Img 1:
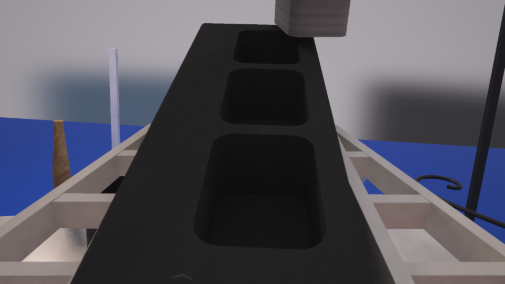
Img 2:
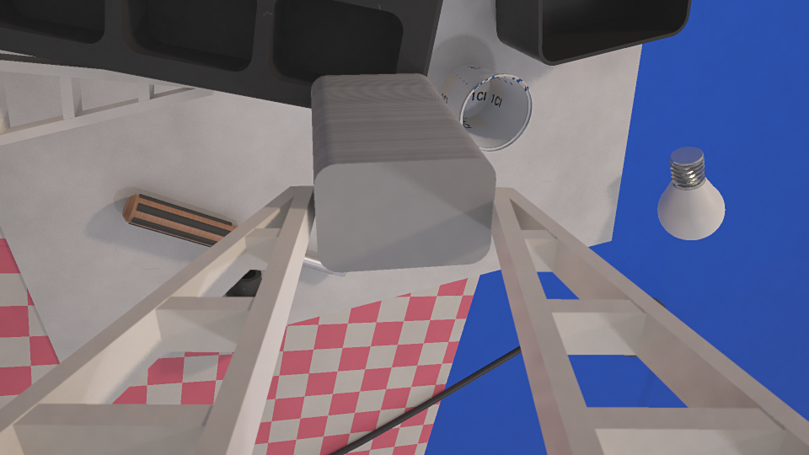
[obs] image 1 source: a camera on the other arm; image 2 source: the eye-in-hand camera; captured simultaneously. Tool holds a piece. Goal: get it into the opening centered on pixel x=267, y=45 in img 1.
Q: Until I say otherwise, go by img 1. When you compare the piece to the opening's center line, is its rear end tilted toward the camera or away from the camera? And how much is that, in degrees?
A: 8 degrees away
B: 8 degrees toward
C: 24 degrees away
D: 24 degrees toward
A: A

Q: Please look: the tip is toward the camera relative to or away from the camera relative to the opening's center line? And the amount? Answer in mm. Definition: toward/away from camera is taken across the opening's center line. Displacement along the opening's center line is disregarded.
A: 15.3 mm away

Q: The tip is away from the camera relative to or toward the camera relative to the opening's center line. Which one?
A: Away

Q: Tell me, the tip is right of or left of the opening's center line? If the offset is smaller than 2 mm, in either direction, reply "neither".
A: Right

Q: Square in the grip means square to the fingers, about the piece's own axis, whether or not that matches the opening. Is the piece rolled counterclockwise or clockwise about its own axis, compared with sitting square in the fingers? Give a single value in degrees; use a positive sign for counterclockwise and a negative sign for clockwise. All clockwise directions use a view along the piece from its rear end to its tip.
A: 0

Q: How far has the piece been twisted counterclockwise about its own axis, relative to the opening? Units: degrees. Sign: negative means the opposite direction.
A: +11
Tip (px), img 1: [307, 28]
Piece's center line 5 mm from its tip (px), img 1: [308, 16]
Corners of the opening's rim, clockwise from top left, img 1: [239, 29], [297, 30], [302, 64], [231, 62]
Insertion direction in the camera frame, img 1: [-0.01, 0.83, 0.56]
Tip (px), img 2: [372, 113]
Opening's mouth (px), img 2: [335, 47]
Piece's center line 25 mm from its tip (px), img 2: [380, 140]
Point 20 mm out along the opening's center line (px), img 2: [328, 58]
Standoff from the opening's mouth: 2.8 mm
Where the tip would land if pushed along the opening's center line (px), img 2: [372, 111]
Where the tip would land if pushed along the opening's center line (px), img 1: [307, 34]

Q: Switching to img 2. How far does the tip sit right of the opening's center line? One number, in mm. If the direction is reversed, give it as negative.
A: +10.9

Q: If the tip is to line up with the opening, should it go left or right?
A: Left
